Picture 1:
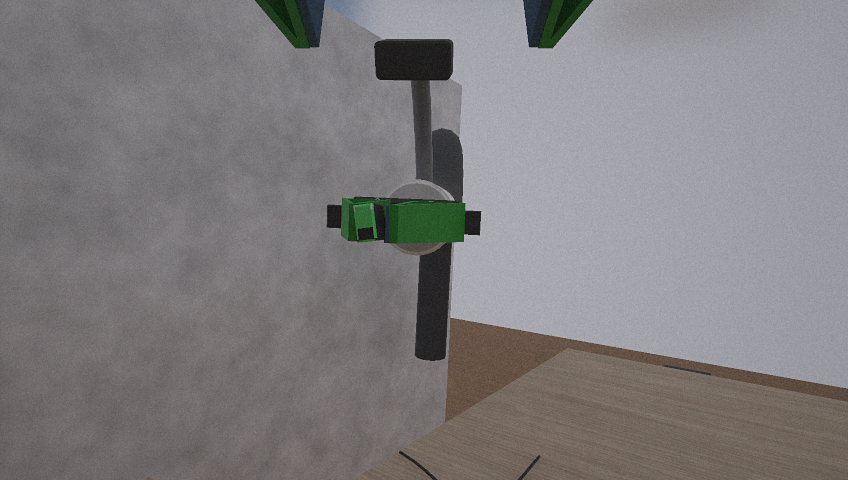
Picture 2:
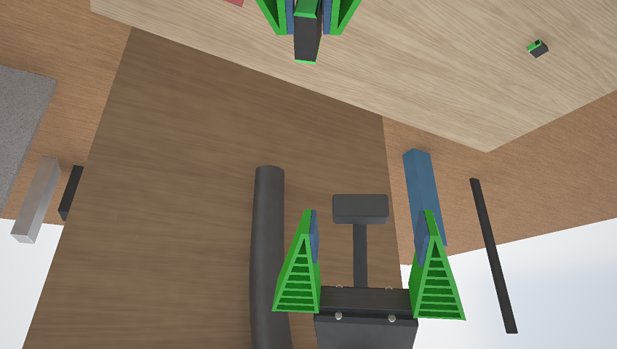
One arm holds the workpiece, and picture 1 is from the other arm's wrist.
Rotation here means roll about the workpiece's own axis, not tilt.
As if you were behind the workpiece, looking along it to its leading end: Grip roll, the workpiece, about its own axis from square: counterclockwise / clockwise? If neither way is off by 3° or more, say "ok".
Clockwise
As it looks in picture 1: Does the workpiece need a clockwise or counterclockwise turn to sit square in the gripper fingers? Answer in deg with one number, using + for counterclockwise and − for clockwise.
-10
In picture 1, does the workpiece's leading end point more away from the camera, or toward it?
Toward
